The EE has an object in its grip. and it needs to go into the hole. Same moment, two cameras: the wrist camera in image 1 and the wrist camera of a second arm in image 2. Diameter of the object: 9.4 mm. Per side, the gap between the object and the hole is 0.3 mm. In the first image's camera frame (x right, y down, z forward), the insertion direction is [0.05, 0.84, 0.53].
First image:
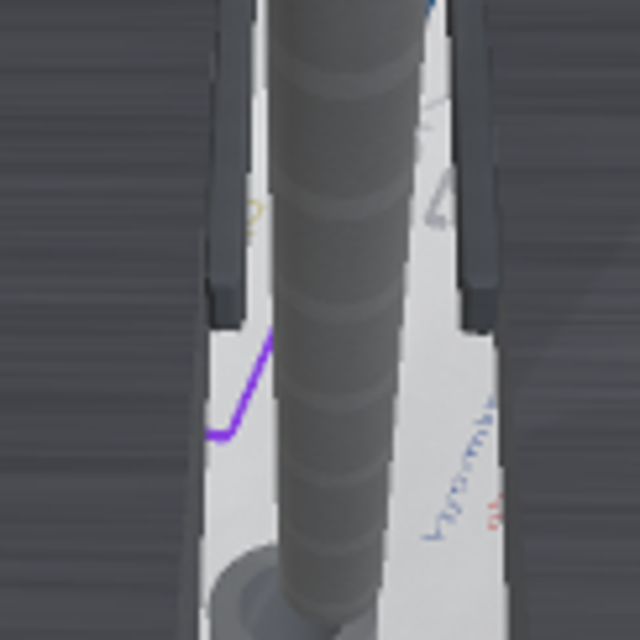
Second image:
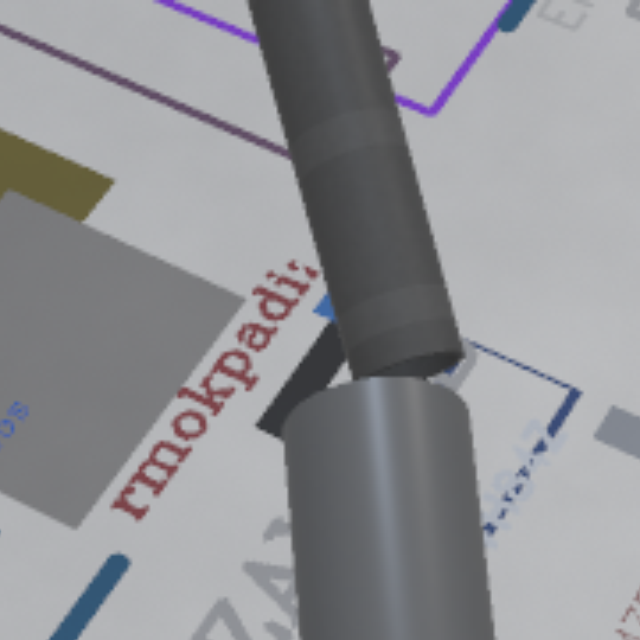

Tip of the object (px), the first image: (330, 574)
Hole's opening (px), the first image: (292, 606)
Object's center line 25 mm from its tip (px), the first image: (333, 460)
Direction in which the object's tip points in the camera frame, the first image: [0.05, 0.60, 0.80]
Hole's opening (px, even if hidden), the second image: (376, 427)
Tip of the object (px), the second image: (409, 372)
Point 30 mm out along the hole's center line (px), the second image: (345, 114)
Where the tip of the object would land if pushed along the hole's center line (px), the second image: (414, 413)
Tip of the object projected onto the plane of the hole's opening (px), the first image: (331, 602)
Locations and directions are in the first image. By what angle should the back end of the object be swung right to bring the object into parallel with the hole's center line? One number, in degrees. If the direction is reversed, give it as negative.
-1
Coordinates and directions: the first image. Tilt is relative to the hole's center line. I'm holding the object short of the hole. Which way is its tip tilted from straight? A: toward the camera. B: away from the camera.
B
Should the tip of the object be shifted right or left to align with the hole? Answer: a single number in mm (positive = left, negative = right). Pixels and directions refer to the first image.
3.5
